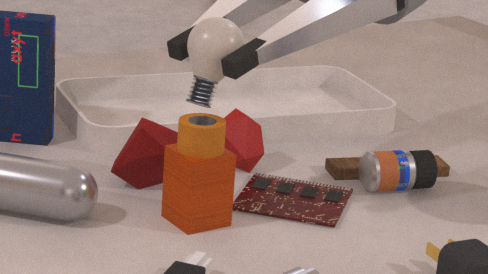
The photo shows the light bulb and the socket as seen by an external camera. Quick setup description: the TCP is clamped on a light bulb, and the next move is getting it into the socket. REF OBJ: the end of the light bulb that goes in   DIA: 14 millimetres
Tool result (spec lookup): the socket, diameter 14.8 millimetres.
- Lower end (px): (198, 104)
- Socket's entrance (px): (202, 120)
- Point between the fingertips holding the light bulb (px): (200, 60)
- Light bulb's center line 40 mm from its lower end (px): (220, 29)
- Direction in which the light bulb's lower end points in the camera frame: [-0.29, 0.95, 0.07]
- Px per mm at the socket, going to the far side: 0.6
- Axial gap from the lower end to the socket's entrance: 8.6 mm
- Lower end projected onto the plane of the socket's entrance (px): (197, 120)
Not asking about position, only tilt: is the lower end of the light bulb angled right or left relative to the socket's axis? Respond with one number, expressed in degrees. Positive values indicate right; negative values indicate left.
-13
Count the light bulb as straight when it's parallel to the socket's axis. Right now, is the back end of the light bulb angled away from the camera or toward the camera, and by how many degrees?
Away from the camera, 16 degrees
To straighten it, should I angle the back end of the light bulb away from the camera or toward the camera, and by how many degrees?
Toward the camera, 16 degrees
